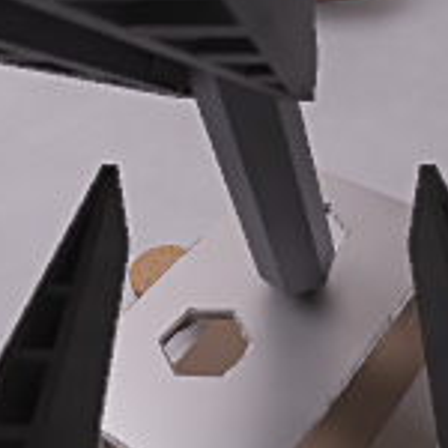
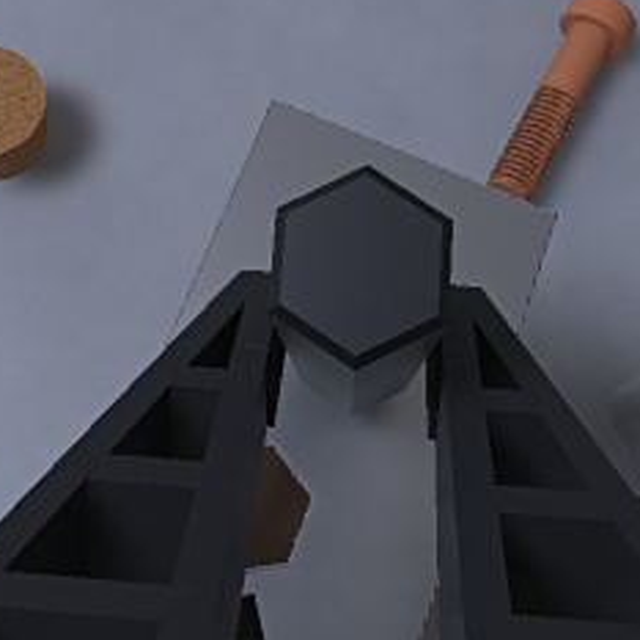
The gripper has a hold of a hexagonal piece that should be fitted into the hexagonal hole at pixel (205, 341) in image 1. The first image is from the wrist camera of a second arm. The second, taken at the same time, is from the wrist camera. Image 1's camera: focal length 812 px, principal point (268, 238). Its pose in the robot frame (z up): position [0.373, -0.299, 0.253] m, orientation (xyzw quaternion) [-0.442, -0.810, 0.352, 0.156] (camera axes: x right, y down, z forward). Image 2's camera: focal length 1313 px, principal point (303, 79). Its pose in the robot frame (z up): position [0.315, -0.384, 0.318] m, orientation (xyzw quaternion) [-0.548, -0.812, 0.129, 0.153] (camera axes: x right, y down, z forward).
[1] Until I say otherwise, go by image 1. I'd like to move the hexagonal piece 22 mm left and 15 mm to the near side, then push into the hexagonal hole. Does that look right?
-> No. Tilt the hexagonal piece's upper end 9 deg right and 3 deg to the far side, pivoting on its bottom. Twist it 17 deg clockwise, as seen from its upper end. Then make that move, and slide it straight in.
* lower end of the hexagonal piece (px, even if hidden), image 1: (298, 267)
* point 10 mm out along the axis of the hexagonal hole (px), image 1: (200, 311)
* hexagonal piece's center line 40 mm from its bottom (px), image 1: (258, 136)
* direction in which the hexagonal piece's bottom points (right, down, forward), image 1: [0.21, 0.65, 0.73]
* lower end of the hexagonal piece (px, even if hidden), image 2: (355, 356)
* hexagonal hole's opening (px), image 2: (248, 507)
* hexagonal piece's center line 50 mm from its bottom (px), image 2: (357, 318)
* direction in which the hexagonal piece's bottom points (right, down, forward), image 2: [0.03, 0.29, 0.96]
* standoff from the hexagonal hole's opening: 3 mm
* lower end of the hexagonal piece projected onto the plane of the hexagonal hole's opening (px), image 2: (352, 360)
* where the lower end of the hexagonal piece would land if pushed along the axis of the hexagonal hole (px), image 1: (299, 277)
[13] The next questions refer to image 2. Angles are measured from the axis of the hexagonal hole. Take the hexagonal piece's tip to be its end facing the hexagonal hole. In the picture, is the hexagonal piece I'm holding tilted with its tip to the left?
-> No
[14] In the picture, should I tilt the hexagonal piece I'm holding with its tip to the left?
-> Yes
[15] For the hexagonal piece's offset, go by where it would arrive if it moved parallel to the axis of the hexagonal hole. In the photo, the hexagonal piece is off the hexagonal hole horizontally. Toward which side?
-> The right side
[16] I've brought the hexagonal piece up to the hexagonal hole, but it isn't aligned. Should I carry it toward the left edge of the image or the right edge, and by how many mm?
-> The left edge, 16 mm
